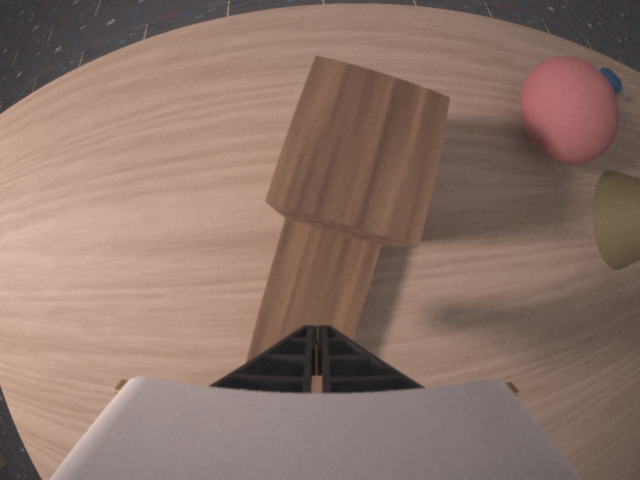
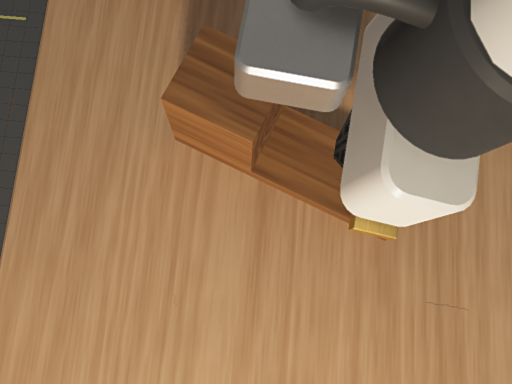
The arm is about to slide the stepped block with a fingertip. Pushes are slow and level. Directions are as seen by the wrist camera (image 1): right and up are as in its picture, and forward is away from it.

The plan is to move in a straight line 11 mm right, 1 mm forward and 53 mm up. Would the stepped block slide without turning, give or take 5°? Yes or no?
Yes

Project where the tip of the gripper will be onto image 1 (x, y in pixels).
[343, 210]

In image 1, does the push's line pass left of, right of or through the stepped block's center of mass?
Through it
